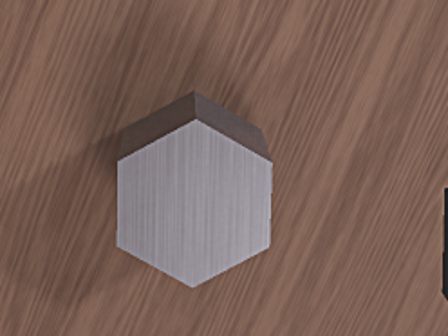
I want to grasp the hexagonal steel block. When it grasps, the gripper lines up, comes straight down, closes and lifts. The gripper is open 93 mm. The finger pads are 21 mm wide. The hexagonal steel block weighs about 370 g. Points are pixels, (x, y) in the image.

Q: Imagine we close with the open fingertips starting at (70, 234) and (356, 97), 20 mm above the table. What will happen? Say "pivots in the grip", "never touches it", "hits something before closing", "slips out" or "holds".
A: holds
